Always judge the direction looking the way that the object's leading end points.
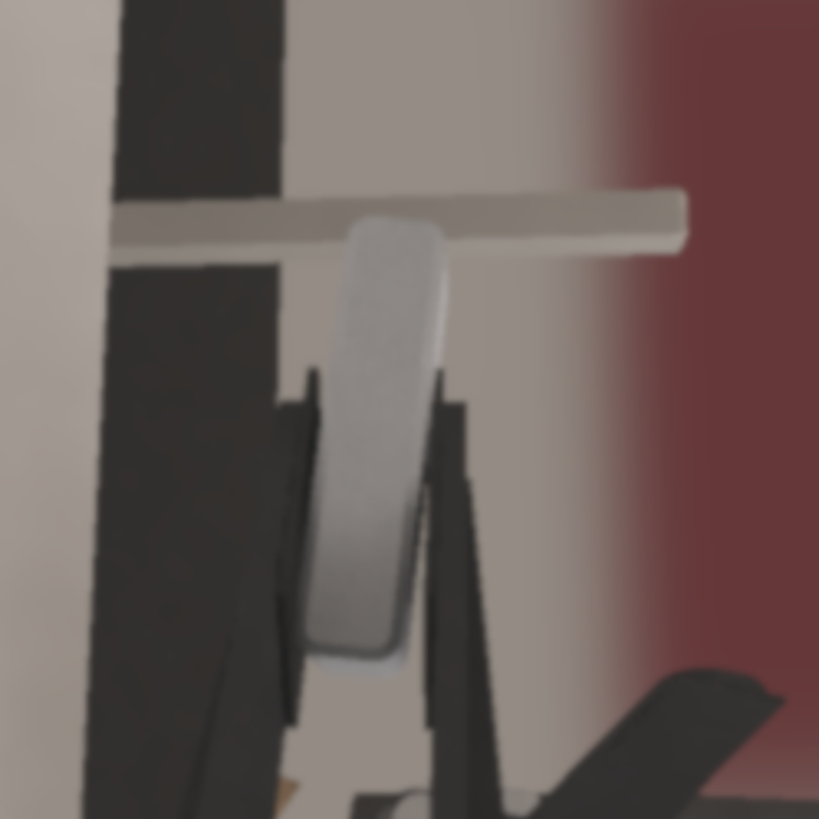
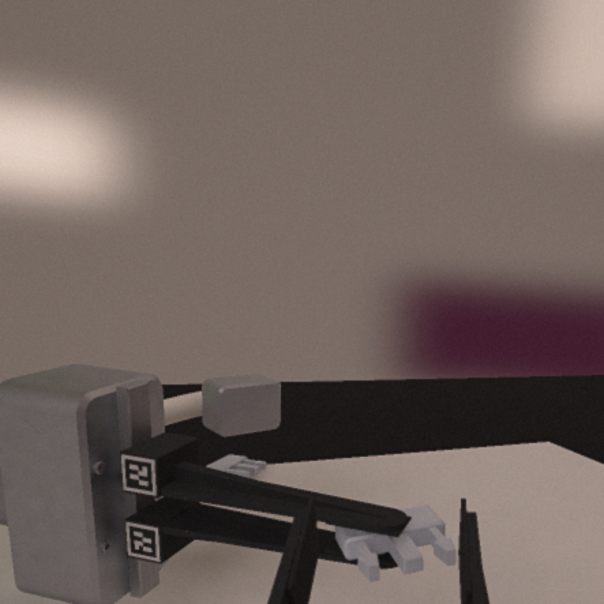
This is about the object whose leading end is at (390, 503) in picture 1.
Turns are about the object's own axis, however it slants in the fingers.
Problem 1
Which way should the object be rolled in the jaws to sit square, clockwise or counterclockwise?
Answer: counterclockwise
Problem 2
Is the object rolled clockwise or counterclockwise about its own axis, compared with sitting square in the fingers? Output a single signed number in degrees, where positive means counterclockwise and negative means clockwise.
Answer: -4.9
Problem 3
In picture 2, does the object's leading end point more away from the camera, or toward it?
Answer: toward
